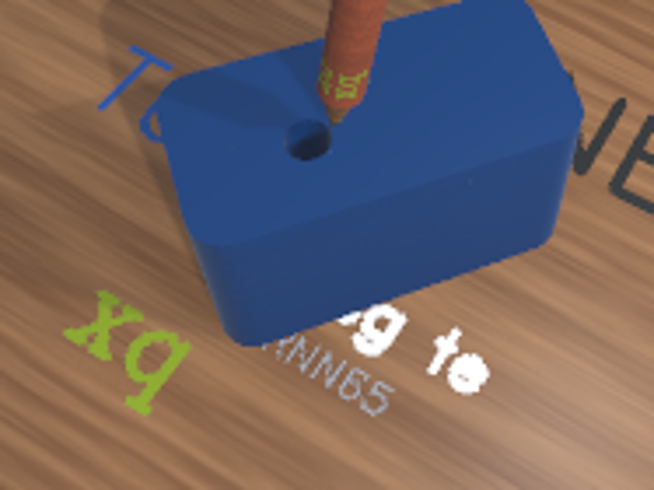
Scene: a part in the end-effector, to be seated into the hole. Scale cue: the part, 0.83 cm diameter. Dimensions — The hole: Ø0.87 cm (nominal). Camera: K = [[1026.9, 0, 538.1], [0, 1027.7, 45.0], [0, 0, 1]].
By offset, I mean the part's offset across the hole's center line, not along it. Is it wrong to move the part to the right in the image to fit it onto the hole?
Yes
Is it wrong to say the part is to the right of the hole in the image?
No
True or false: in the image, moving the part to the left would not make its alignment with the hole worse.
True
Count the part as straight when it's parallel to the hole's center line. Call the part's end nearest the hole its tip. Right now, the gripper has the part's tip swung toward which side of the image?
Left
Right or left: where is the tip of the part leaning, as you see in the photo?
left
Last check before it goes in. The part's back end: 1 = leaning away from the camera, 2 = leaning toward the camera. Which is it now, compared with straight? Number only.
2
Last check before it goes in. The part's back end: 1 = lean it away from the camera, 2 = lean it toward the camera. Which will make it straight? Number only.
1
